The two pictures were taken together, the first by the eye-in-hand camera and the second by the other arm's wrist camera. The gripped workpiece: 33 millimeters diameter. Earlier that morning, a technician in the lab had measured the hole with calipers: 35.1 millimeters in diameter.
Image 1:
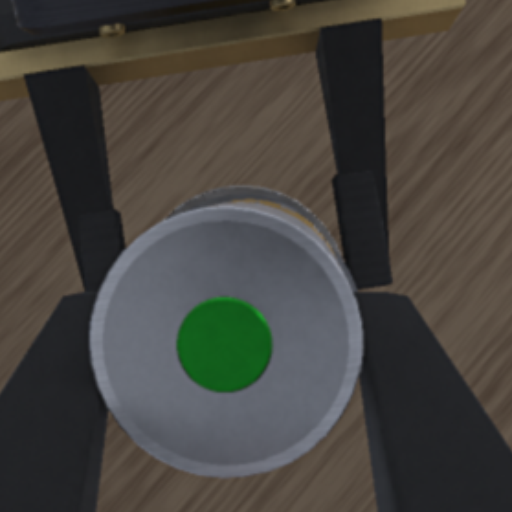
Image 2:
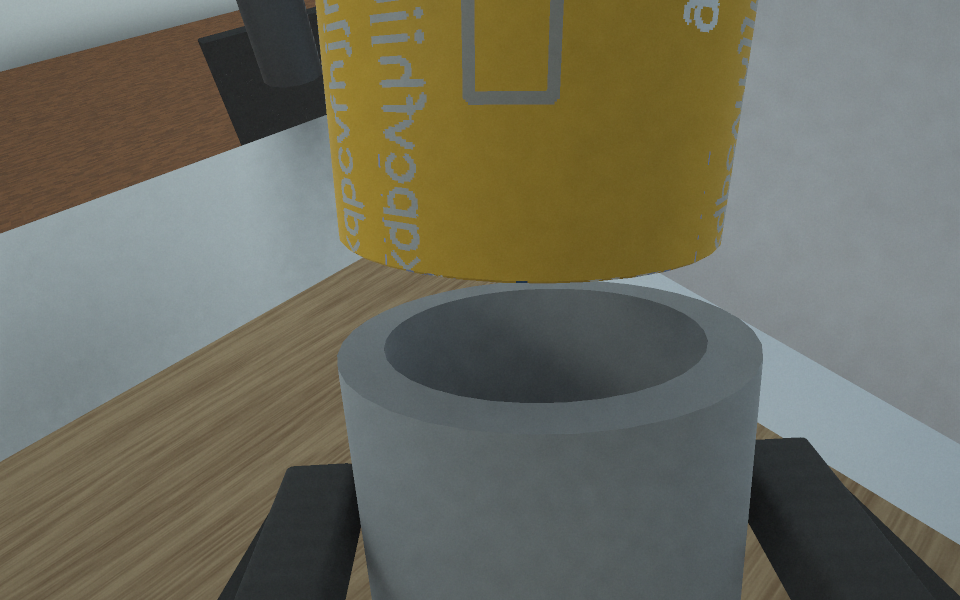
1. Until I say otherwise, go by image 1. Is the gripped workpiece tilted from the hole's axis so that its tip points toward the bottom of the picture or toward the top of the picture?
Down

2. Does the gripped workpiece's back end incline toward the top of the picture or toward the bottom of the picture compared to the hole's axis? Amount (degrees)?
Up, 4 deg

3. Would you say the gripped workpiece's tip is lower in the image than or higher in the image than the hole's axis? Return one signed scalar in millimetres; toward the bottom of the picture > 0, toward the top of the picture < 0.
-9

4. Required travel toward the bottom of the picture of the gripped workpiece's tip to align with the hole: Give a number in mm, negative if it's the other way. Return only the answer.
+9

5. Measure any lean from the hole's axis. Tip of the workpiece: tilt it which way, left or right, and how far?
4° to the left
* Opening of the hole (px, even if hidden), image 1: (244, 327)
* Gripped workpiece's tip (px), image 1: (248, 293)
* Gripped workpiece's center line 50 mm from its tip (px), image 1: (230, 331)
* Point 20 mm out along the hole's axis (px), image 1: (245, 350)
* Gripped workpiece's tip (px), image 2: (525, 227)
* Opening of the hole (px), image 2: (540, 330)
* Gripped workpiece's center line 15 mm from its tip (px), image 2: (529, 46)
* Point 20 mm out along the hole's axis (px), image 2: (534, 147)
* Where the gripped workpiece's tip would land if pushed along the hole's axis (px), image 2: (530, 361)
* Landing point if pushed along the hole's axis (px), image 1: (247, 281)
